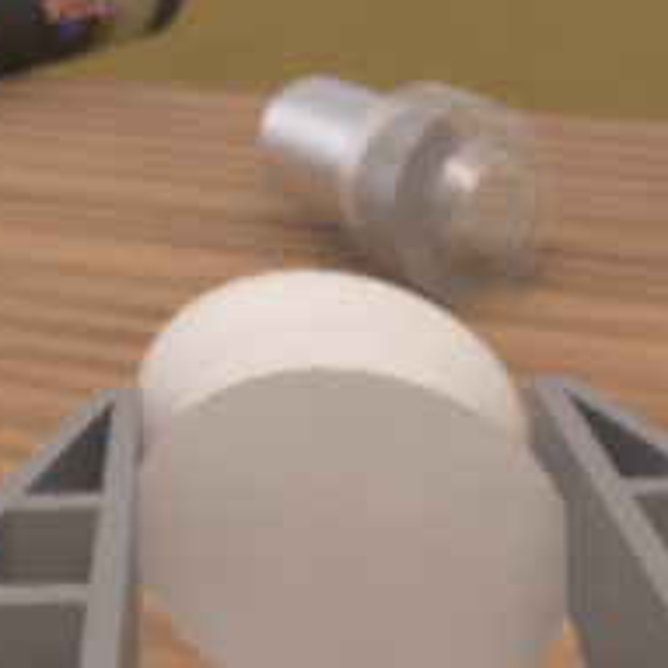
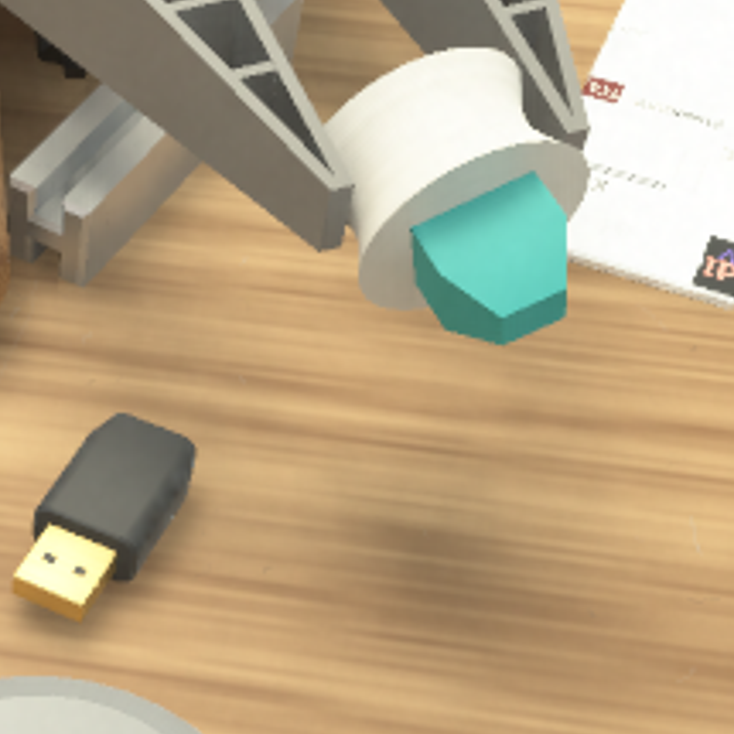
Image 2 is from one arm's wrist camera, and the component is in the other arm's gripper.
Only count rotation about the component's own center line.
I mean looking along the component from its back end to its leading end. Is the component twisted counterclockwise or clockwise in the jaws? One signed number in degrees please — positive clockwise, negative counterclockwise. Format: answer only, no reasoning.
16

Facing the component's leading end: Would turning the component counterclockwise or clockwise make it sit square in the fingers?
Clockwise

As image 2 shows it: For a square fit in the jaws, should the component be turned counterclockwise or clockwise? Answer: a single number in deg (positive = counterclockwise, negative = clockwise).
-16
